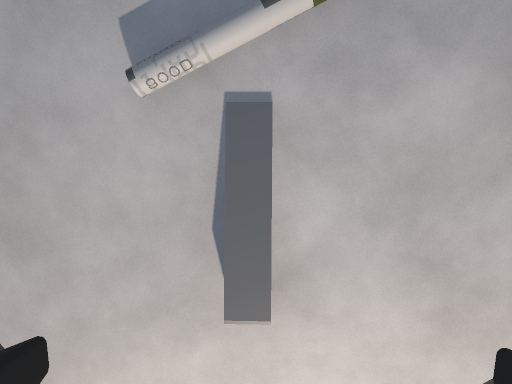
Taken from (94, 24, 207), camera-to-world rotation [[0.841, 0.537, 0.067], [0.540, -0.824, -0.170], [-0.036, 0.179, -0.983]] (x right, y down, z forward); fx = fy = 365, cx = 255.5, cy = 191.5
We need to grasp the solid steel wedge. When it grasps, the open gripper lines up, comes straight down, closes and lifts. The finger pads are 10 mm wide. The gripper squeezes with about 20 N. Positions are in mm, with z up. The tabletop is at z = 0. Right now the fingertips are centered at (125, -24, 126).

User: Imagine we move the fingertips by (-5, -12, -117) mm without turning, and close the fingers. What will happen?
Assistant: It's held firmly, and lifts cleanly.

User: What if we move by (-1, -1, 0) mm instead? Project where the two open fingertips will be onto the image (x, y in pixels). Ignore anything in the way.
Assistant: (44, 354) and (490, 366)

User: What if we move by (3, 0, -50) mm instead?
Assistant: (130, 278) and (420, 283)
